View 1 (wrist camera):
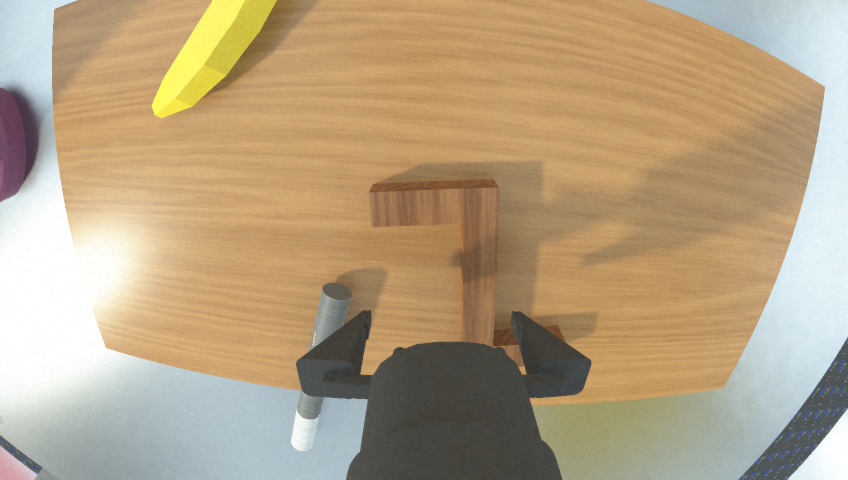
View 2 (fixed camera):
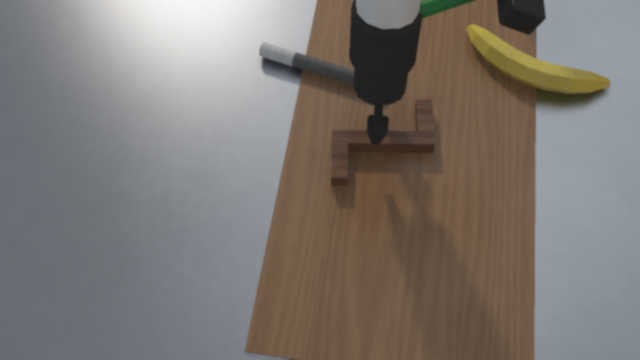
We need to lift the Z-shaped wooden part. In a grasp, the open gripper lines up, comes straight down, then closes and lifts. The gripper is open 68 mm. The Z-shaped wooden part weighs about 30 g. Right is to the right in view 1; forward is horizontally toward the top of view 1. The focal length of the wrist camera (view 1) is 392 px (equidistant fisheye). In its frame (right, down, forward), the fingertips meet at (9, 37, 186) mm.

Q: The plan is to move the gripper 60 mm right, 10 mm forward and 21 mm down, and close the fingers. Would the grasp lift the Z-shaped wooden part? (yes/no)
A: no
